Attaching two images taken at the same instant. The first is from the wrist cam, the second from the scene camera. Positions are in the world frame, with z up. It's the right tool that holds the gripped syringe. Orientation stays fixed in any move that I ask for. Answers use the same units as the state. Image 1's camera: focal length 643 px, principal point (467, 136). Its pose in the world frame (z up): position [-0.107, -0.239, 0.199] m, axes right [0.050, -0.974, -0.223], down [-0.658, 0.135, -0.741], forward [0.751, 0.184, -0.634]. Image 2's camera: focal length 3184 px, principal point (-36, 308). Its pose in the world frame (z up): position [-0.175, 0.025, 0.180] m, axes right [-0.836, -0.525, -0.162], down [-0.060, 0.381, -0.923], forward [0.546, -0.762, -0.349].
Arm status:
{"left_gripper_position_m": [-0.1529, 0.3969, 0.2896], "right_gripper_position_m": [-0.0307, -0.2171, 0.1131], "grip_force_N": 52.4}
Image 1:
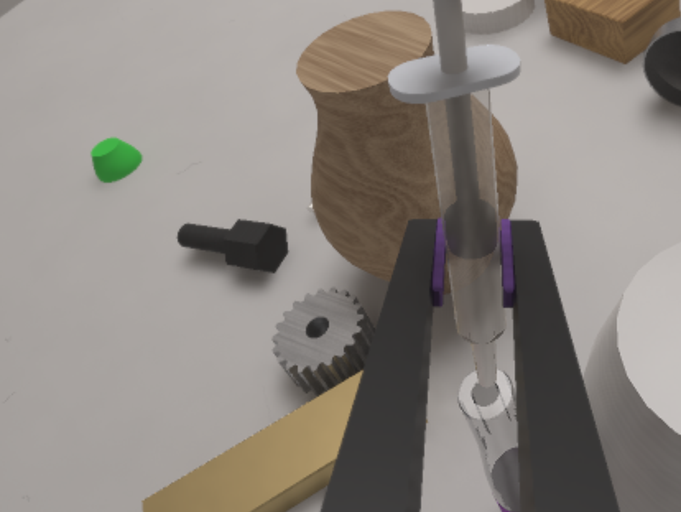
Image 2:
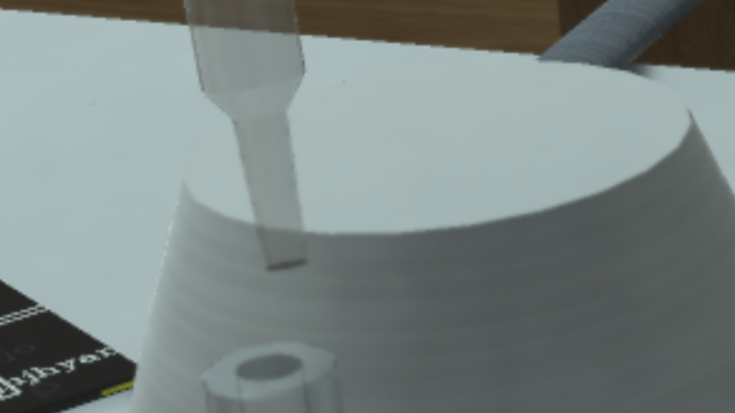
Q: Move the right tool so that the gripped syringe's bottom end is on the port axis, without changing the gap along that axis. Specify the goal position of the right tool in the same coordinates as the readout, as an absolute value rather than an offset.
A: [-0.0287, -0.2147, 0.1131]
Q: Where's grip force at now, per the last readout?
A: 52.4 N
